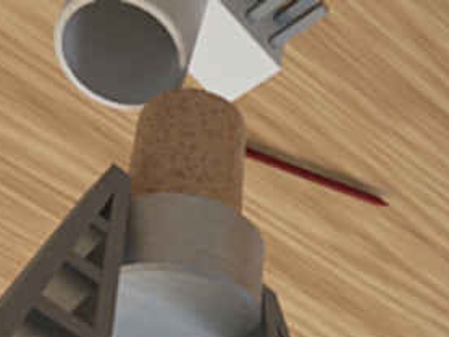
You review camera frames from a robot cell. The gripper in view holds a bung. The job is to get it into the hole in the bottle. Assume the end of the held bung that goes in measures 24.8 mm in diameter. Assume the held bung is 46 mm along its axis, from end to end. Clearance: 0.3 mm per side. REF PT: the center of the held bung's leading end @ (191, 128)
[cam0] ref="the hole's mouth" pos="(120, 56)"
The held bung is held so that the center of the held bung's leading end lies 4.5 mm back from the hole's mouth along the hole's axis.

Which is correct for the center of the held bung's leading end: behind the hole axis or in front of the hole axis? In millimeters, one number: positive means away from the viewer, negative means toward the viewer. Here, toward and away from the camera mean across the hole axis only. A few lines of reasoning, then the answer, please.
Tip at (191, 128), hole at (120, 56)
Gap along the axis ≈ 4.5 mm
Pushed straight in, it lands at (195, 114)
Its miss has a component of 29.6 px away from the viewer
Scale that way ≈ 3.74 px/mm
Offset = 29.6 / 3.74 = 7.9 mm
Final answer: 7.9

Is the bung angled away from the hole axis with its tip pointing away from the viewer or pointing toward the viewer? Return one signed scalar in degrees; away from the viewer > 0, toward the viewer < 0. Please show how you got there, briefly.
Tip at (191, 128)
30 mm back along its center line: (177, 245)
If it were straight, that would be at (161, 235)
The difference has a component of 5.9 px away from the viewer
At about 3.18 px/mm, that's 5.9 / 3.18 = 1.9 mm
Its back end leans asin(1.9 / 30) = 4° that way, so its tip points toward the viewer
Final answer: -4

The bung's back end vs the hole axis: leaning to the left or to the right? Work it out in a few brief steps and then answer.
Tip at (191, 128)
30 mm back along its center line: (177, 245)
If it were straight, that would be at (161, 235)
The difference has a component of 19.3 px to the right
At about 4.99 px/mm, that's 19.3 / 4.99 = 3.9 mm
Its back end leans asin(3.9 / 30) = 7° that way, so its tip points to the left
Final answer: right
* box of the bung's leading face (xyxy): [137, 88, 245, 164]
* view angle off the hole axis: 41°
